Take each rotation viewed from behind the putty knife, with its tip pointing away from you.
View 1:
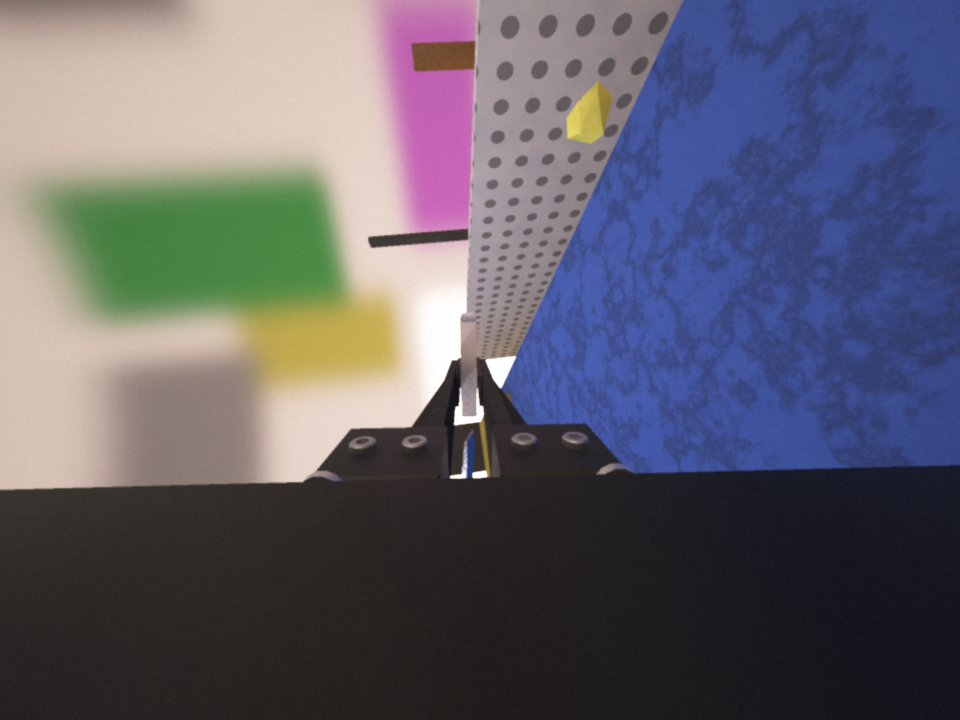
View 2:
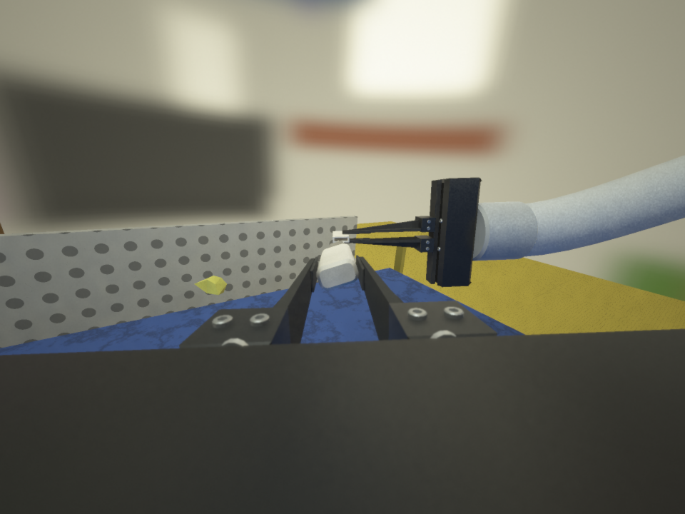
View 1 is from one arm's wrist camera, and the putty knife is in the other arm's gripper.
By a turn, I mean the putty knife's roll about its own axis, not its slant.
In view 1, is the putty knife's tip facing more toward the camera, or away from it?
Toward
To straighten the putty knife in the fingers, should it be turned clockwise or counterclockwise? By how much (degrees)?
Clockwise, 15.7°
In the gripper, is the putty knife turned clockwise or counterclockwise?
Counterclockwise
